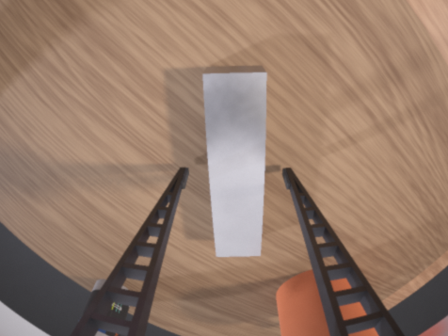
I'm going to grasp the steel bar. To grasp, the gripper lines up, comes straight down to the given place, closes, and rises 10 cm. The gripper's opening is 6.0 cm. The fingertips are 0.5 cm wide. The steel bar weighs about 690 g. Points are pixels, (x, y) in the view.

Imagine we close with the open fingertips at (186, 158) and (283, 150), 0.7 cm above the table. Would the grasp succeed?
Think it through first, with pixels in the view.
Way in: clear.
The fingers overlap it by 1.4 cm from their tips.
Width at the pads: 3.2 cm
Once gripped, the pads press on it head-on.
Weight: about 690 g
Center of mass: (236, 175), 1.3 cm horizontally from the middle of where it's gripped
The pads can hold that.
Answer: Yes
